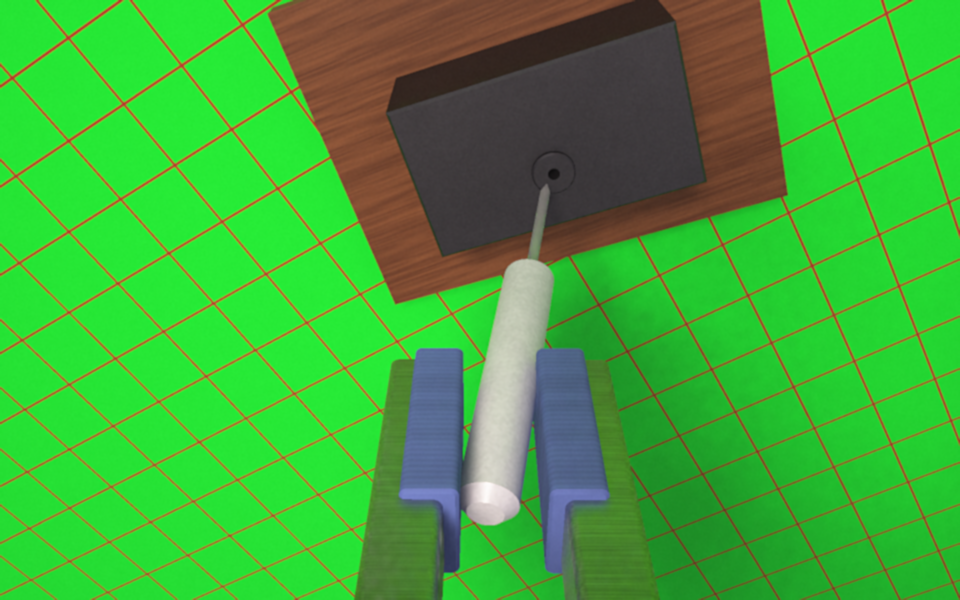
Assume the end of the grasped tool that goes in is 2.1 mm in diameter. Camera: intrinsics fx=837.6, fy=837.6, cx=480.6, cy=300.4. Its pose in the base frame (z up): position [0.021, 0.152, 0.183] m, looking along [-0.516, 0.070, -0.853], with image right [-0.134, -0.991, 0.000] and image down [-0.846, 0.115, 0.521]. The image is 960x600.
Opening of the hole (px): (553, 174)
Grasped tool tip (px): (546, 184)
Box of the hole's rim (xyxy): [547, 168, 560, 179]
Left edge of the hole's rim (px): (547, 175)
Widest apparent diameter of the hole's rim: 12 px
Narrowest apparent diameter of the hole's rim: 11 px
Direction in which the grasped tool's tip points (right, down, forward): [0.16, -0.65, 0.74]
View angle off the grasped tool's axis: 34°
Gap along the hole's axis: 2 mm
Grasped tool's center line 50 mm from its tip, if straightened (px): (566, 301)
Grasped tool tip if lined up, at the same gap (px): (554, 177)
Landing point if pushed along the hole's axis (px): (546, 180)
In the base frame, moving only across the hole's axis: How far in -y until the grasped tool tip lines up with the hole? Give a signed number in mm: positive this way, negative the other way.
2
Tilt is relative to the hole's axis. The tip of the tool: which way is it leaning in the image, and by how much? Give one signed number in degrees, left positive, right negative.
-11°
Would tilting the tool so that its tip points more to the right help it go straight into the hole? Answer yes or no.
no
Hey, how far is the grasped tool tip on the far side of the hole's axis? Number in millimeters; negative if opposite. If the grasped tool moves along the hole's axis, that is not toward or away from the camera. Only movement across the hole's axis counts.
1
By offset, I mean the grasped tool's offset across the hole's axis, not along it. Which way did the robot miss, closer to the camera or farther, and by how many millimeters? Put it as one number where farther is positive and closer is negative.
+1 mm
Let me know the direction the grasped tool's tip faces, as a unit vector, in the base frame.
[0.15, -0.18, -0.97]
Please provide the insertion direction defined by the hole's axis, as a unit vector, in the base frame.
[0.00, 0.00, -1.00]
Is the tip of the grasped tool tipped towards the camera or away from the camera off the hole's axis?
Towards
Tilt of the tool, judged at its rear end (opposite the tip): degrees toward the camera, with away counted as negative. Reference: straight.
-8°
